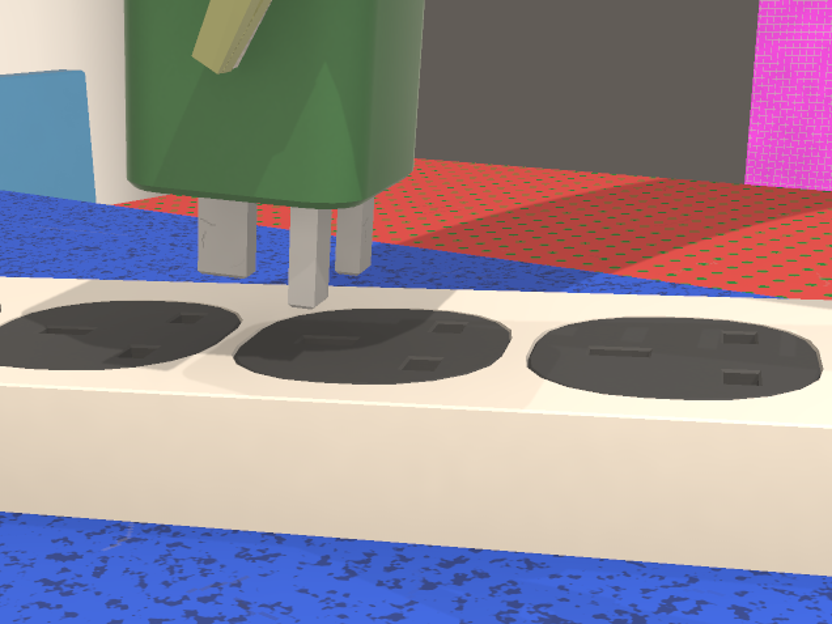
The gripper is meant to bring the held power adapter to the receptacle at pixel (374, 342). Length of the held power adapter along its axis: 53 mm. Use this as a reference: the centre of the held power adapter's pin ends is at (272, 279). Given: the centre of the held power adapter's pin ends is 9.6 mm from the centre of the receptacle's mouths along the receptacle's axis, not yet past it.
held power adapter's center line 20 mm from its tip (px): (275, 146)
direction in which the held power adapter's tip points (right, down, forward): [-0.04, 0.92, 0.39]
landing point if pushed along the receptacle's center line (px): (274, 340)
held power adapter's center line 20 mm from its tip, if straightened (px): (266, 145)
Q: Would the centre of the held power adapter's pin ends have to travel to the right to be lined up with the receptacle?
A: yes
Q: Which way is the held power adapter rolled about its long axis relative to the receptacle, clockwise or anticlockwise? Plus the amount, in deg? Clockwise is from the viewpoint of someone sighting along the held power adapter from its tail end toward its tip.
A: 3.0° clockwise
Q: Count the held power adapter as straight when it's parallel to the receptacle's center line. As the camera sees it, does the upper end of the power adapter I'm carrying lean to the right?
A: Yes
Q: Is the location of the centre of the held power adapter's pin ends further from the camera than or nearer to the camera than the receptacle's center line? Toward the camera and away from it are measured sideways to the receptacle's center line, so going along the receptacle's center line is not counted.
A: further
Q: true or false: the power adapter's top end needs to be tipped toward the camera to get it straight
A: false
